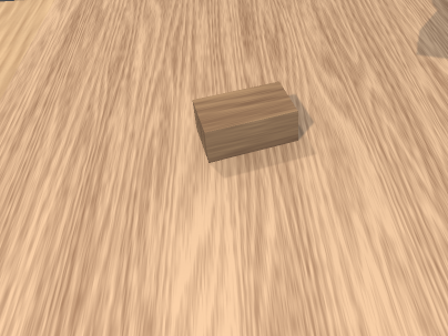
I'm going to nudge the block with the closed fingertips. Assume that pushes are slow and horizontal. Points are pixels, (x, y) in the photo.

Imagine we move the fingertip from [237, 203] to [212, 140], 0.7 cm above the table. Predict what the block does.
It slides, and turns clockwise by about 35° (seen from above).

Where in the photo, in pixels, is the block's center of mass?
[245, 120]
